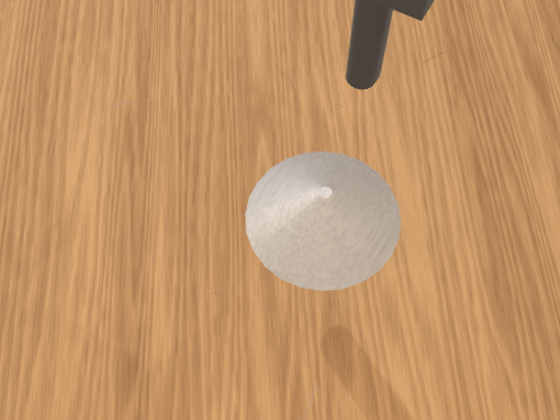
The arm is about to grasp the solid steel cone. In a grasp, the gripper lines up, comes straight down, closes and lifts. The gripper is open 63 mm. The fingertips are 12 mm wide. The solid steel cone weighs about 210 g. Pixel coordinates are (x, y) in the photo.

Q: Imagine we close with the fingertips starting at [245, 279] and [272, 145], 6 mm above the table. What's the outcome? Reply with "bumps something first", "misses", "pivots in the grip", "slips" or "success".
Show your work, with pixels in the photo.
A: Way in: clear.
The fingers overlap it by 3 mm from their tips.
They meet a corner or a slope.
That's too steep for friction to hold.
Answer: slips
